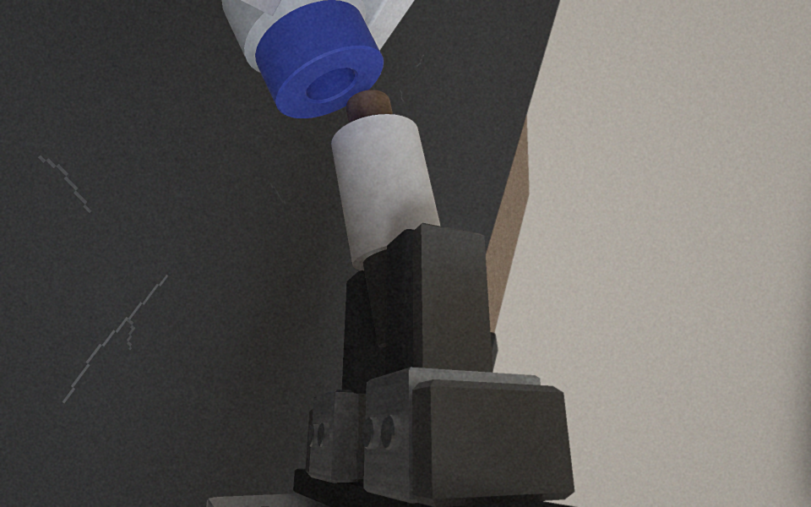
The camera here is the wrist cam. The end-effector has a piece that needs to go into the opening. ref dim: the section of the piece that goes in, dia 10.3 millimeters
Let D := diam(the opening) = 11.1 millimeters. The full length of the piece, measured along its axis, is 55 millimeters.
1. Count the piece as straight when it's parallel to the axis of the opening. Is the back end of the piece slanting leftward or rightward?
It slants leftward.

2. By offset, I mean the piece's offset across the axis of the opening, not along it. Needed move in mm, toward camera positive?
12 mm

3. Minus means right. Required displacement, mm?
5 mm

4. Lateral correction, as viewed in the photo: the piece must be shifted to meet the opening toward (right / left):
Left

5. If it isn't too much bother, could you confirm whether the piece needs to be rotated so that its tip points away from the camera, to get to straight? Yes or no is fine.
No

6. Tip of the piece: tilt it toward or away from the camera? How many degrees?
Toward, 10.8°
